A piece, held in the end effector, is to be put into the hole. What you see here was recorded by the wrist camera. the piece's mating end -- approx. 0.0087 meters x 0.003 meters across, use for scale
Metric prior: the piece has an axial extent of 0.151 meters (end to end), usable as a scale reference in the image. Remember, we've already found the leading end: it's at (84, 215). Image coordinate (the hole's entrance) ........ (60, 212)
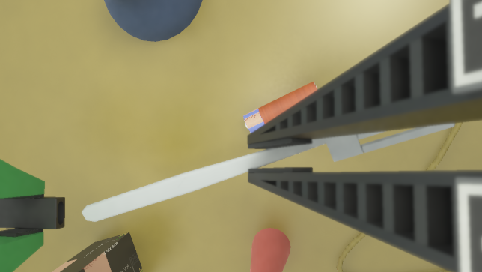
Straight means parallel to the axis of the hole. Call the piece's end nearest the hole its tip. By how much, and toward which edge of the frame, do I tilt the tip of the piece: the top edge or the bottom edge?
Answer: 15° toward the top edge
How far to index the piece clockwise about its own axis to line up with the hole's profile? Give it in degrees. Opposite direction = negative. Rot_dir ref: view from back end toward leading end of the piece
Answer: +27
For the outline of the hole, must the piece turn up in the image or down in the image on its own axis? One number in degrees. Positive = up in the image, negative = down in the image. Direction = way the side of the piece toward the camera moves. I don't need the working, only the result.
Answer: +27
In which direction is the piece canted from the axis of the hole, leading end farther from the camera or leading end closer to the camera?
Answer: Farther
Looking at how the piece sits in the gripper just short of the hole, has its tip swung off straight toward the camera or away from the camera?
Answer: Its tip has swung 18° away from the camera.
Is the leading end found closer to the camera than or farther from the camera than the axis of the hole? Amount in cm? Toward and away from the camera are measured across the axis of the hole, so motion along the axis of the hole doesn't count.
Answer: Closer, 1.0 cm
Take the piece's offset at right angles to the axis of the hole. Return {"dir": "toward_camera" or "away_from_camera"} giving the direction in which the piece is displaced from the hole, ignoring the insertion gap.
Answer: {"dir": "toward_camera"}
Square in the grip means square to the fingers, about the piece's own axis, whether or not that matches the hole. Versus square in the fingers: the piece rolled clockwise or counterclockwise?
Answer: Counterclockwise
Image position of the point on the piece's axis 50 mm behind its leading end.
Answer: (174, 186)
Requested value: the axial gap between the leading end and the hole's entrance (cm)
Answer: 1.8 cm
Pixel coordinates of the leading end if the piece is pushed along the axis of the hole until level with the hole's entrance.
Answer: (50, 214)
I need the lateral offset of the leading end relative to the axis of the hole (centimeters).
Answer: 1.0 cm
